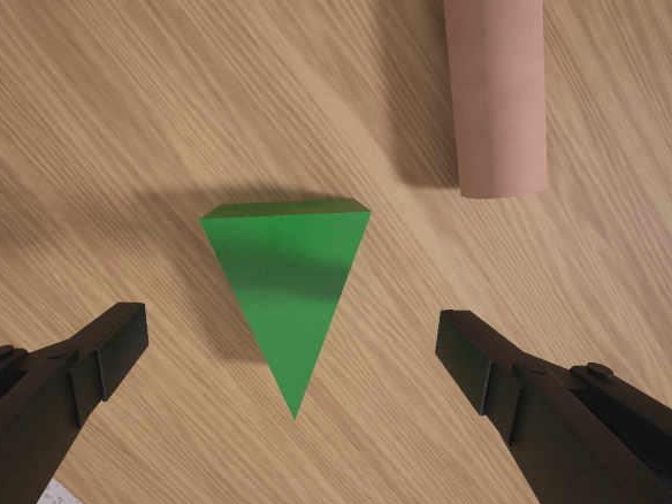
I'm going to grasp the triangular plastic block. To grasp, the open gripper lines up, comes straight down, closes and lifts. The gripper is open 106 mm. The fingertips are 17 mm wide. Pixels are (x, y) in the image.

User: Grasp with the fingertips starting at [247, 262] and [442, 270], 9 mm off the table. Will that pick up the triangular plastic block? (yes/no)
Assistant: no
